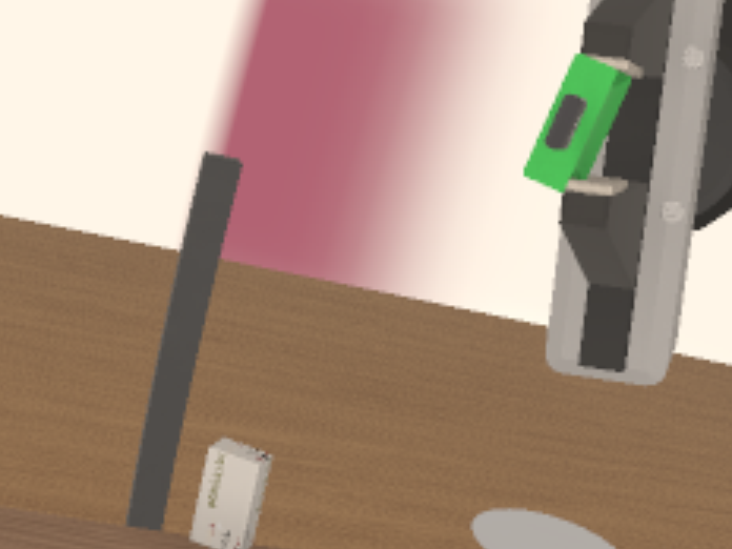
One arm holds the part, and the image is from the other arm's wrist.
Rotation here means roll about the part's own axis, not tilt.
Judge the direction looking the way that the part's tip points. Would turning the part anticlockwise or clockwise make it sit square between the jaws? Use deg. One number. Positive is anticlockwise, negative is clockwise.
-16.9
